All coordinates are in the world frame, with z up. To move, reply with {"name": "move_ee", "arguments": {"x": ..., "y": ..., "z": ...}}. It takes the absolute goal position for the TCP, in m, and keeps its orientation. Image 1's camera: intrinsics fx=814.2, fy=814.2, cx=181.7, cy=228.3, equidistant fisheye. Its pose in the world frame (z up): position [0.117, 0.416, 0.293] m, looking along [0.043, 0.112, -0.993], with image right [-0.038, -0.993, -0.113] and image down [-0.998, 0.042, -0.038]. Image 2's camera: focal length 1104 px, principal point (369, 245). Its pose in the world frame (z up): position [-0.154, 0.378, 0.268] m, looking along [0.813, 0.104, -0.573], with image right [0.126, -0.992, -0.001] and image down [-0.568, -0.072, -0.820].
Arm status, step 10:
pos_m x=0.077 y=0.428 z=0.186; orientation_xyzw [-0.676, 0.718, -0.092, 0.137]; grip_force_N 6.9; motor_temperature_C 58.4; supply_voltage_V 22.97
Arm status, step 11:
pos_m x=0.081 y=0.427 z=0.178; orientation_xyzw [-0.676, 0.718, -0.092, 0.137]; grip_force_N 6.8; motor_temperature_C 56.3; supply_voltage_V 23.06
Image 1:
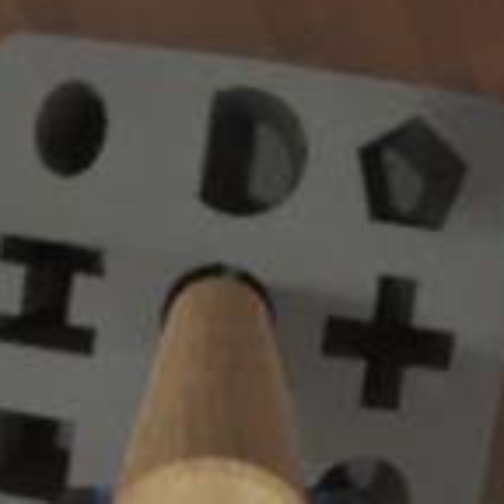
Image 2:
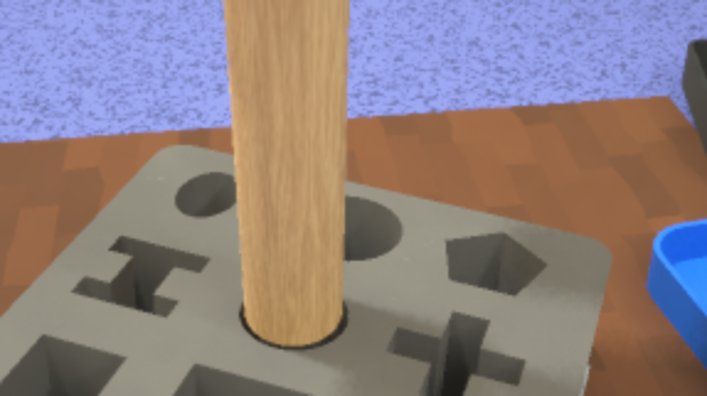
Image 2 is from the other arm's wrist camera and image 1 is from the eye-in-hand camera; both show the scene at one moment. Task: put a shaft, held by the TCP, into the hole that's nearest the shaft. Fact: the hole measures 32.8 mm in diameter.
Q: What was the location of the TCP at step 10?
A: x=0.077 y=0.428 z=0.186

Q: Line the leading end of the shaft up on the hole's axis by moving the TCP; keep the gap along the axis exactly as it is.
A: {"name": "move_ee", "arguments": {"x": 0.083, "y": 0.427, "z": 0.178}}
